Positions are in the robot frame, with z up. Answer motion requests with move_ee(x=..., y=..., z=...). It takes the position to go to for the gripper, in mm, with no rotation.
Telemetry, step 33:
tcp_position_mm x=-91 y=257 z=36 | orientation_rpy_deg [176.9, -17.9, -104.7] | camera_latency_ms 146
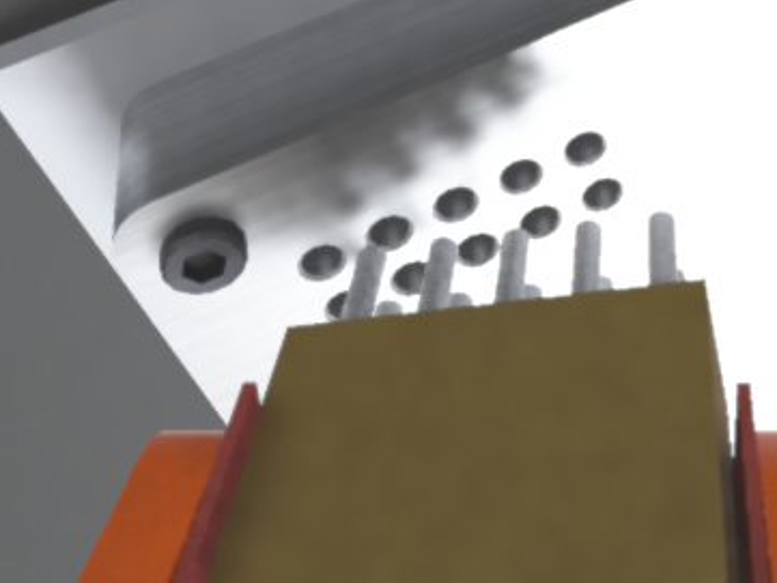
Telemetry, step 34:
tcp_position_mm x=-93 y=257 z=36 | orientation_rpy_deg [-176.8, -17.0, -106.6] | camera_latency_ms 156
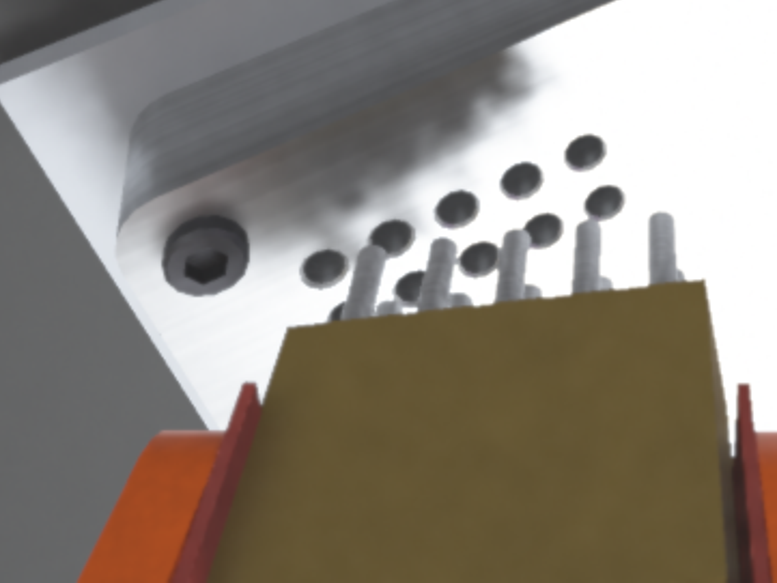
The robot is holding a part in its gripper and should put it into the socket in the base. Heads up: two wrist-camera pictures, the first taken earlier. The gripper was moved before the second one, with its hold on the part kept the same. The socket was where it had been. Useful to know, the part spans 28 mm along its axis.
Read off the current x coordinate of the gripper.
-93 mm

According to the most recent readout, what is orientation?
[-176.8, -17.0, -106.6]

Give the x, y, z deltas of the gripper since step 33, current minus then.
x=-2 y=0 z=0
